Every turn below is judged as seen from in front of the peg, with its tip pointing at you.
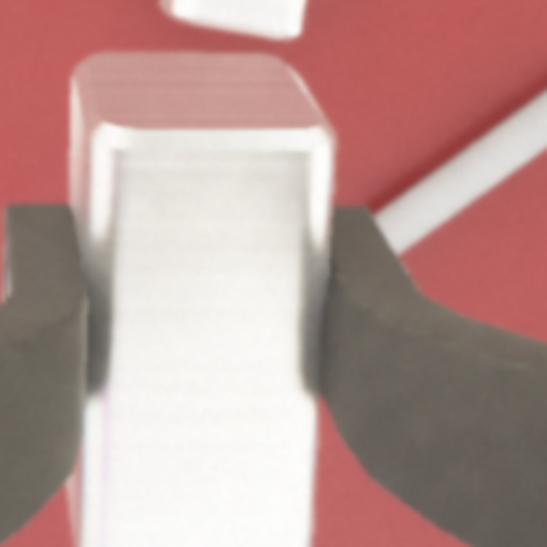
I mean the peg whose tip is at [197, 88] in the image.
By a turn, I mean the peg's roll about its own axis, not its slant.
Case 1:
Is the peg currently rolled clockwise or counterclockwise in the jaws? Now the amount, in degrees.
Counterclockwise, 0.2°
